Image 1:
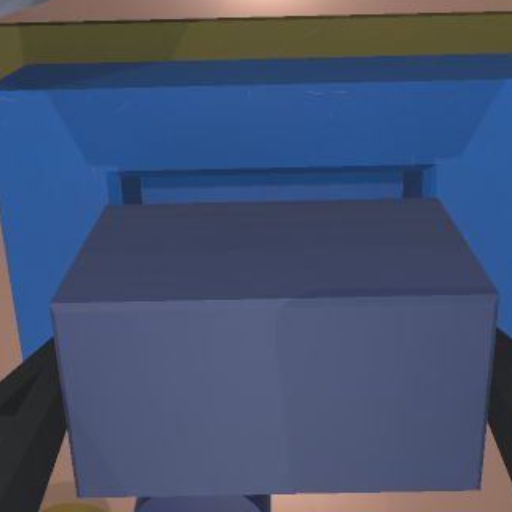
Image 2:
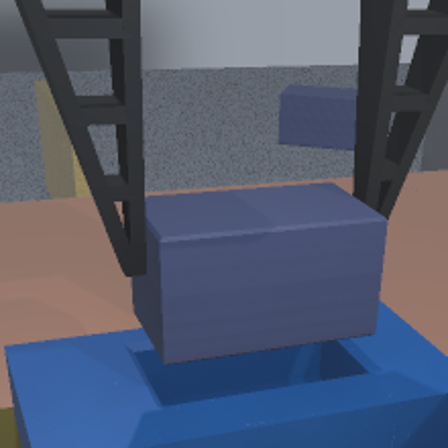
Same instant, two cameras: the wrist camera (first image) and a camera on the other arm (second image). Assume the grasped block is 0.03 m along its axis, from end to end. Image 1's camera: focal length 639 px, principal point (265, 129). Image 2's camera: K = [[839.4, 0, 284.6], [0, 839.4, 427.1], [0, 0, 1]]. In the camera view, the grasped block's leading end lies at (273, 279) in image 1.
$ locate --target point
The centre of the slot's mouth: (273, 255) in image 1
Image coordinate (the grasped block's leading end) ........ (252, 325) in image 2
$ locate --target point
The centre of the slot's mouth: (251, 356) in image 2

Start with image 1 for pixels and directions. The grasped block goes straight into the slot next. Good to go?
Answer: Yes. It's lined up and straight, so push it straight in.
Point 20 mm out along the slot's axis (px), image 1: (275, 318)
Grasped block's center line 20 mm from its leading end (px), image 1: (275, 354)
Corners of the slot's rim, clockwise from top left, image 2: (133, 345), (323, 319), (372, 368), (164, 402)
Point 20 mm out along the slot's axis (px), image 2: (253, 284)
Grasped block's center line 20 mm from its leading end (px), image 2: (254, 249)
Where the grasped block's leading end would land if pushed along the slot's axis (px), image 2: (252, 357)
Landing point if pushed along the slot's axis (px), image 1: (272, 254)
